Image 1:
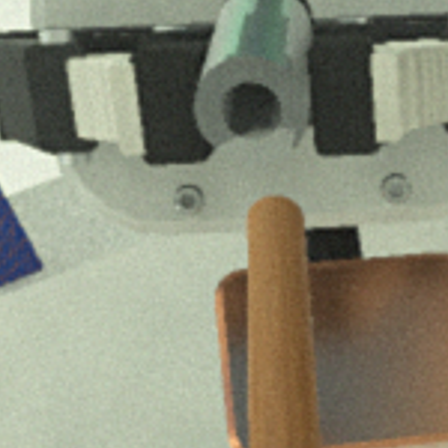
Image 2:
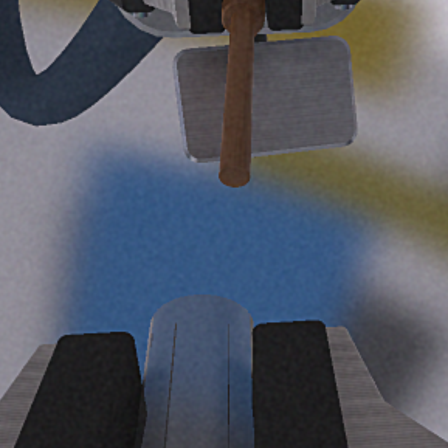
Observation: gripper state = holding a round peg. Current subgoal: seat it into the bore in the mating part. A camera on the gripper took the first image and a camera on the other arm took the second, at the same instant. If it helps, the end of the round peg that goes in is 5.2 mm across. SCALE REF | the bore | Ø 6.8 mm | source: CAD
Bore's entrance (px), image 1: (251, 111)
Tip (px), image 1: (275, 219)
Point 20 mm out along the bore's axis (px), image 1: (239, 181)
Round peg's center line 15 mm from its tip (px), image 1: (279, 319)
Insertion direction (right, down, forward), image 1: [-0.11, -0.55, 0.83]
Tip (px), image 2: (234, 176)
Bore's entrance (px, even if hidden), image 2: (202, 327)
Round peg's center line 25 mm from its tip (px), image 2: (239, 81)
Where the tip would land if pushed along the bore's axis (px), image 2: (234, 327)
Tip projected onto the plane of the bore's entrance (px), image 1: (286, 106)

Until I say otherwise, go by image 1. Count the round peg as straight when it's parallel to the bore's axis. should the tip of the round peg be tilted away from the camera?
yes

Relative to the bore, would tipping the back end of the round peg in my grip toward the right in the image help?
No

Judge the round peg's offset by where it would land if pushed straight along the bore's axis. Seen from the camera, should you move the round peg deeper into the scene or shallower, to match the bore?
Deeper
